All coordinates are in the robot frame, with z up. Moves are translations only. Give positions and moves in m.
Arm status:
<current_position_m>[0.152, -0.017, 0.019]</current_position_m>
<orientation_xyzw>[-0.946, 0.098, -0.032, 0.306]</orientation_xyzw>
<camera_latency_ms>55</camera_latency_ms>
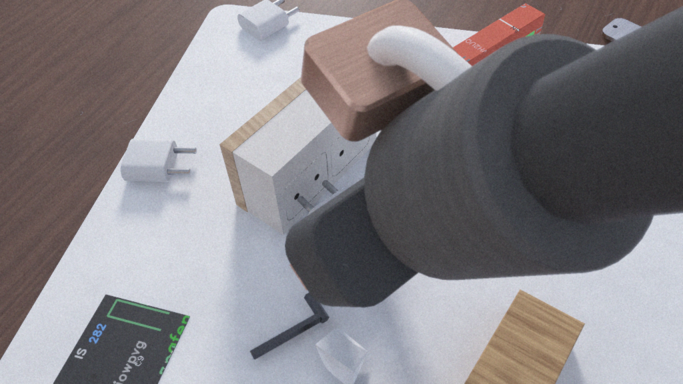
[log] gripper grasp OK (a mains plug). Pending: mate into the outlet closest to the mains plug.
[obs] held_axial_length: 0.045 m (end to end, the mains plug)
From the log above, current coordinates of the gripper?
[0.152, -0.017, 0.019]
